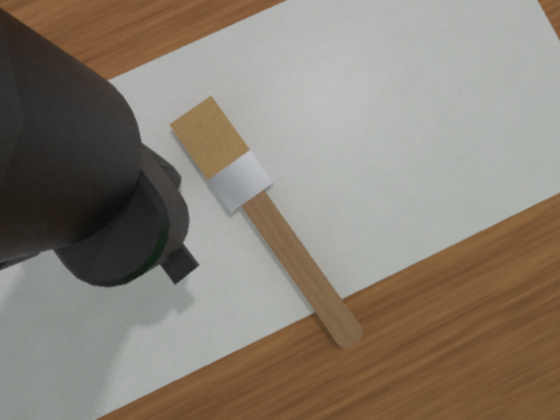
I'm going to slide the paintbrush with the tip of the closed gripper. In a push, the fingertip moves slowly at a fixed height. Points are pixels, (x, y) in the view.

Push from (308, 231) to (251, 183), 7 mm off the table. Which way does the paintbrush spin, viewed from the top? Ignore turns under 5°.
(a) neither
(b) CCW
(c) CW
a
